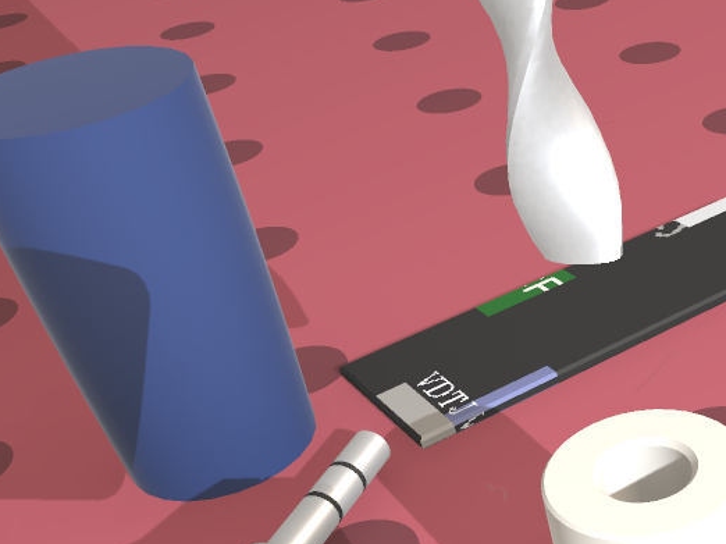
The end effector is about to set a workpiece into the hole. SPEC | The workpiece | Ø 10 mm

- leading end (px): (582, 255)
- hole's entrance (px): (645, 468)
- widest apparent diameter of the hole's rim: 94 px
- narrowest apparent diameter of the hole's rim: 57 px
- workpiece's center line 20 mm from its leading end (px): (526, 38)
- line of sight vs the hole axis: 53°
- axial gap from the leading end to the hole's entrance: 27.7 mm
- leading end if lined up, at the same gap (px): (610, 245)
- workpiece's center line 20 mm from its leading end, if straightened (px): (545, 44)
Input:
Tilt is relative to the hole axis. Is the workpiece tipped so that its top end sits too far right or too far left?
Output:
left
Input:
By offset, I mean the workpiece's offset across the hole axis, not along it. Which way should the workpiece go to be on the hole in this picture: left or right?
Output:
right
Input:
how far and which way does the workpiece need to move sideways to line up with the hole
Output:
2.9 mm right
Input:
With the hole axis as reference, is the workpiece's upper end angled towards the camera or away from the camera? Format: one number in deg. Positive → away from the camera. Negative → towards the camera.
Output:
10
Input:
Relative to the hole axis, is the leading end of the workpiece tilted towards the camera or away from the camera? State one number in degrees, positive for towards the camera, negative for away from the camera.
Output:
10
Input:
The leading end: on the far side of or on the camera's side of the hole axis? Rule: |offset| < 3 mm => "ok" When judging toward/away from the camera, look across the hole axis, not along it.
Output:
ok
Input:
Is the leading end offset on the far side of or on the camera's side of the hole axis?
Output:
camera's side
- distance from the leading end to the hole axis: 3.1 mm
